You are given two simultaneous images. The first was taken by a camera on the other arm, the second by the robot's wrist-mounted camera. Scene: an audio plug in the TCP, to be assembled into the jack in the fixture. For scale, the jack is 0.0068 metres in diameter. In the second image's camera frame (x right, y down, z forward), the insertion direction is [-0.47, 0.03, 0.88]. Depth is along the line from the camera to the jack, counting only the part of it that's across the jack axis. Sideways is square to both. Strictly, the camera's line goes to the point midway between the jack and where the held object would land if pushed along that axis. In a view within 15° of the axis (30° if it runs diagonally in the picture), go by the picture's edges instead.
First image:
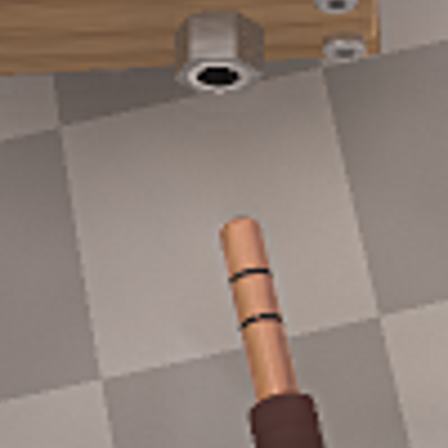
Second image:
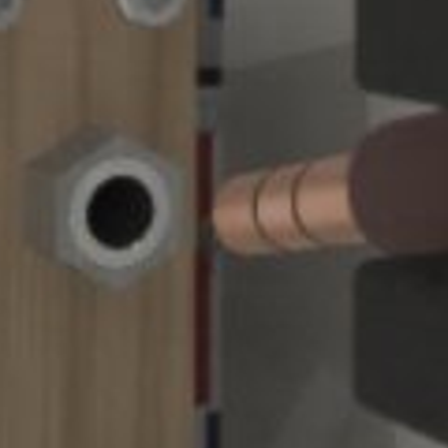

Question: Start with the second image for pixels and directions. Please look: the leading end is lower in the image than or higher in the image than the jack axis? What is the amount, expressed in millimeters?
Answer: 3 mm higher
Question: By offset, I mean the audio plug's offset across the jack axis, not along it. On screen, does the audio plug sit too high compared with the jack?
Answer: Yes
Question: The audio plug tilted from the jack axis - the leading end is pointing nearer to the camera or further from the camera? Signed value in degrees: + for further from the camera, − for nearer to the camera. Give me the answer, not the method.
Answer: 7
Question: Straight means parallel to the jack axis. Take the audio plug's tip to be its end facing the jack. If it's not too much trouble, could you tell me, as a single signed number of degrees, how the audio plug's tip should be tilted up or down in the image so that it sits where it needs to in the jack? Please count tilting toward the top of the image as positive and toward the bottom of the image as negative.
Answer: +10°
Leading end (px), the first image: (238, 224)
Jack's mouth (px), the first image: (218, 76)
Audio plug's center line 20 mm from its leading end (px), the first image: (265, 344)
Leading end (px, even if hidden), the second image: (245, 215)
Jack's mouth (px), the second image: (120, 212)
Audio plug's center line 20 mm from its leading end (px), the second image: (349, 198)
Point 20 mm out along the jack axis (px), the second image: (213, 247)
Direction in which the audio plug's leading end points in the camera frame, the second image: [-0.42, 0.23, 0.88]
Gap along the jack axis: 25 mm
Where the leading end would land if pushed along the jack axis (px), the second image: (125, 175)
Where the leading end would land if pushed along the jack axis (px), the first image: (239, 77)
